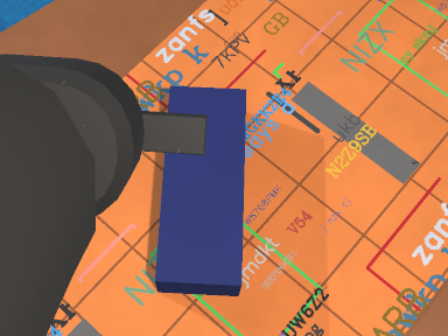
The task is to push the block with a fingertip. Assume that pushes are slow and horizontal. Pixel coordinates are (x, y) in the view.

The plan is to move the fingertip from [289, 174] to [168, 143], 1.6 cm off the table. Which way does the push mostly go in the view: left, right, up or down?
left

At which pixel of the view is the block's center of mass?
[203, 188]

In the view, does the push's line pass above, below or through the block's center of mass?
Above it

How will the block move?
It slides, and turns counterclockwise by about 40° (seen from above).
